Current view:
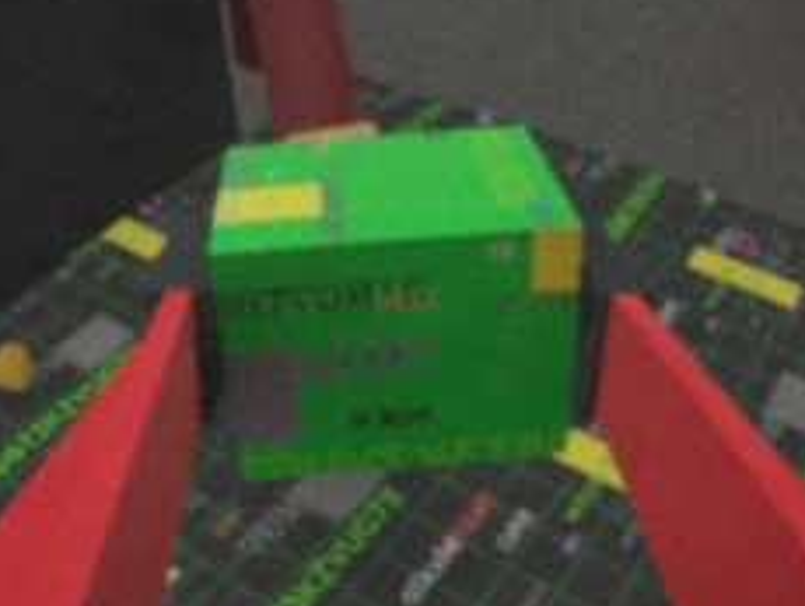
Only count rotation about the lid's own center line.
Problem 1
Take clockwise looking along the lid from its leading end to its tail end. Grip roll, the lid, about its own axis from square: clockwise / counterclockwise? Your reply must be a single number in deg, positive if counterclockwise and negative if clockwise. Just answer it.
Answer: -5.0
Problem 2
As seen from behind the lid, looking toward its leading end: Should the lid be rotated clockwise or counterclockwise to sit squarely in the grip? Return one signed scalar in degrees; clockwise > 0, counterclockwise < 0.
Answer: 5.0
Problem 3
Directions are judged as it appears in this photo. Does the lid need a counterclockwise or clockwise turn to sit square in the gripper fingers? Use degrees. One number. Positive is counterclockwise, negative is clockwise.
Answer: -5.0
